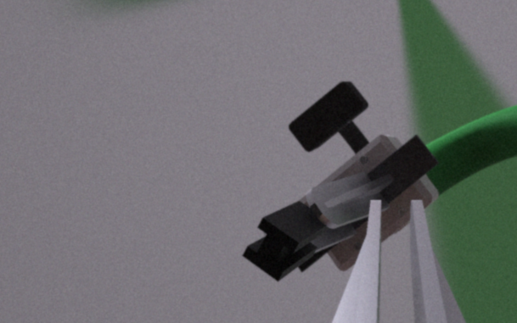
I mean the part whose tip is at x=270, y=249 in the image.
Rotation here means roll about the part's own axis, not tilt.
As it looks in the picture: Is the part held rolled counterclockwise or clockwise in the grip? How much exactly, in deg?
21° counterclockwise
